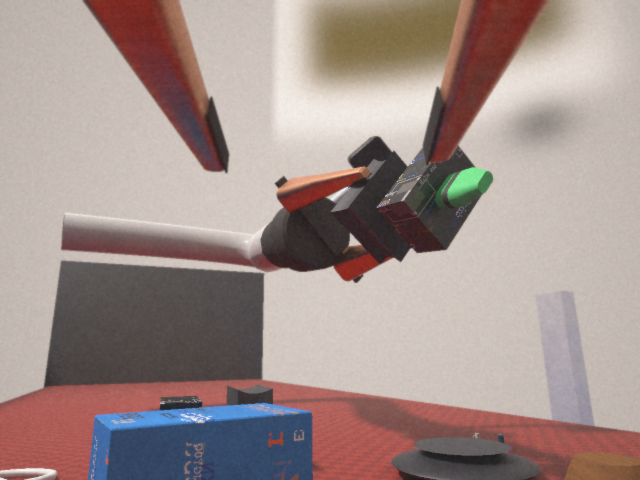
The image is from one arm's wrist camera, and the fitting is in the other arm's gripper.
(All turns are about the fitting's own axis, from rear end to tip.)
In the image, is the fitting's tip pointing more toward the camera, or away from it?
Toward
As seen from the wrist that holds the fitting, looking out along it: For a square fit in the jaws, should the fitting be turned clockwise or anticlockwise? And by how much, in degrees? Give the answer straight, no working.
6.8 deg anticlockwise
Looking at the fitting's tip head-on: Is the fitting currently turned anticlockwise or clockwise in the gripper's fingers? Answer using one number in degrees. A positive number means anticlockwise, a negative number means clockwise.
6.8
